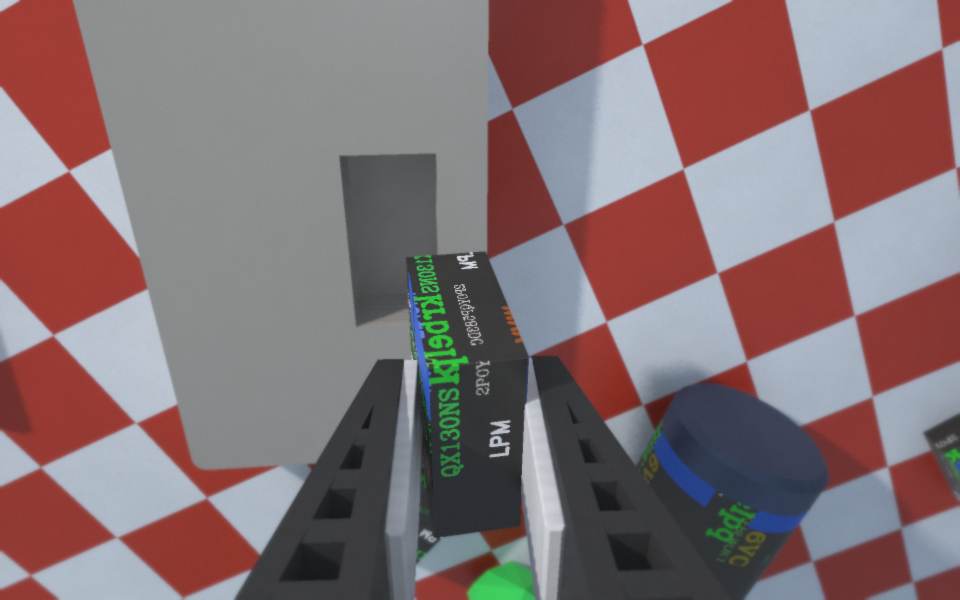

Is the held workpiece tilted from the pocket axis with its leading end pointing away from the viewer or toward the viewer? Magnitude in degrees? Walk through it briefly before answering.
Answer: Leading end at [447, 333]
30 mm back along its center line: [475, 445]
If it were straight, that would be at [457, 440]
The difference has a component of 6.5 px away from the viewer
At about 5.33 px/mm, that's 6.5 / 5.33 = 1.2 mm
Its rear end leans asin(1.2 / 30) = 2° that way, so its leading end points toward the viewer
Answer: Toward, 2°
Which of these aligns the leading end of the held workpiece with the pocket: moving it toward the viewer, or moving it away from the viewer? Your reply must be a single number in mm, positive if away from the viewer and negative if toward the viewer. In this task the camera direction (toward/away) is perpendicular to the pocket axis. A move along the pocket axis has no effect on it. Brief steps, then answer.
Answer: Leading end at [447, 333], pocket at [393, 245]
Gap along the axis ≈ 20.0 mm
Pushed straight in, it lands at [442, 284]
Its miss has a component of 40.1 px away from the viewer
Scale that way ≈ 4.4 px/mm
Offset = 40.1 / 4.4 = 9.1 mm
Answer: -9.1
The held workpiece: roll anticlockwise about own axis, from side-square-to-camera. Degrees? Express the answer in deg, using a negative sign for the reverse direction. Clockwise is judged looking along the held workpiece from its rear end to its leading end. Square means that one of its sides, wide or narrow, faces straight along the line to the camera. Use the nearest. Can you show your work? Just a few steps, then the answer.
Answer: Across its leading end, its midline runs from [410, 337] to [484, 330]
Square to the camera, that would run from [411, 343] to [483, 324]
So it's rolled about 11° clockwise
Answer: -11
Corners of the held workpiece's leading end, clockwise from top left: [405, 256], [485, 250], [483, 400], [414, 407]
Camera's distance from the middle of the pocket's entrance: 14.0 cm
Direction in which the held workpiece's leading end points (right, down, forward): [-0.18, -0.51, 0.84]
